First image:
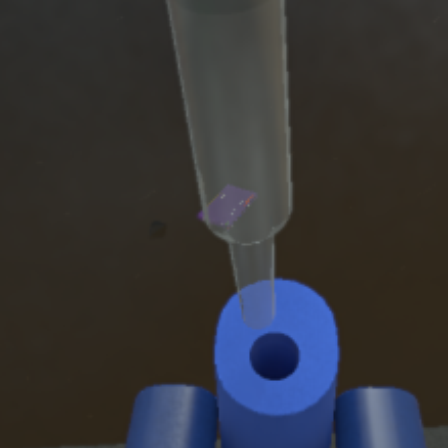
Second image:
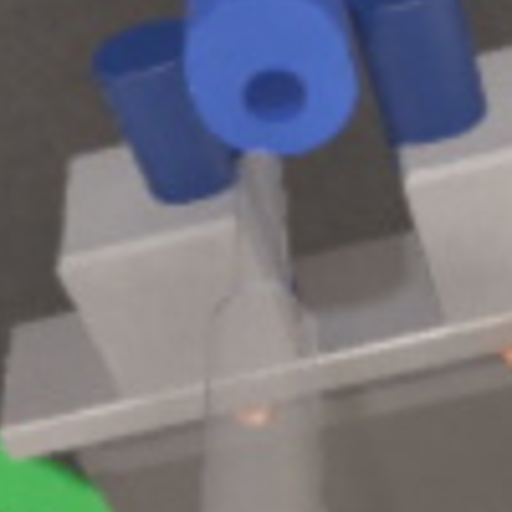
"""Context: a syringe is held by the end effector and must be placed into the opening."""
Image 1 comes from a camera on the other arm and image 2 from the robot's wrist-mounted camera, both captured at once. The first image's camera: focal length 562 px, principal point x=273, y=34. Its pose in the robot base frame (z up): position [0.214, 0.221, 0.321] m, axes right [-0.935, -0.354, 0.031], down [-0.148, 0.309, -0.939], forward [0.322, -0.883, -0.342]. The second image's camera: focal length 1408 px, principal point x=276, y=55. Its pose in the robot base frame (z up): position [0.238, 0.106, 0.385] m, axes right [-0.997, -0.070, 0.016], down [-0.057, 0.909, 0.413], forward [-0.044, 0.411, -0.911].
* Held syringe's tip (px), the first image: x=258, y=313
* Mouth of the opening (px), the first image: x=274, y=355
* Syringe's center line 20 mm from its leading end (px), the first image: x=247, y=206
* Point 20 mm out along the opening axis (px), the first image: x=275, y=247
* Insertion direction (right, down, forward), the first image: [0.00, 0.89, 0.46]
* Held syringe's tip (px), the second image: x=260, y=164
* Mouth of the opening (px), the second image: x=274, y=96
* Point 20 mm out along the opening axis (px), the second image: x=280, y=219
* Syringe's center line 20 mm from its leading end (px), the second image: x=261, y=325
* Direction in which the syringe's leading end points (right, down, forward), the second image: [-0.02, -0.63, 0.78]
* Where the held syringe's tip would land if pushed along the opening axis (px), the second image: x=258, y=108
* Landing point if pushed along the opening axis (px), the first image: x=259, y=361

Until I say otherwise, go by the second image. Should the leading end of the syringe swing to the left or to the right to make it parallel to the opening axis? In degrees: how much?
Left, 1 degree

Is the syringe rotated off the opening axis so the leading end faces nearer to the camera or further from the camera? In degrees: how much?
Nearer, 7 degrees

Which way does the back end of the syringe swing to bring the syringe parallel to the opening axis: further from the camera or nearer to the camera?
Nearer

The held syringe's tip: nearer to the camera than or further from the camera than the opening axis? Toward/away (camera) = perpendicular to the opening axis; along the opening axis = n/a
Further

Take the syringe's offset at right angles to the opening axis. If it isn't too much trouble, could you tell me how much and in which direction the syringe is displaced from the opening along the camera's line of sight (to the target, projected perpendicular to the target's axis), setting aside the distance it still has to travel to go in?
1.4 mm away from the camera

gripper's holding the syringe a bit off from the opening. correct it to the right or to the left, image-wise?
to the right

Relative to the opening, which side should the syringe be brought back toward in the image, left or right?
Right

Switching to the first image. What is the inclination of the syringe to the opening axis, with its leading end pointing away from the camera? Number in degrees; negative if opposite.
6

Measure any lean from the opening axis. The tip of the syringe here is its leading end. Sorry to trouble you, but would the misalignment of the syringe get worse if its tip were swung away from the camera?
Yes

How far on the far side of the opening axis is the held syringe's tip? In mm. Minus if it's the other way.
-0.9

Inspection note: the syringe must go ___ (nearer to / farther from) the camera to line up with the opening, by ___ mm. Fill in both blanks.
Farther from, 0.9 mm
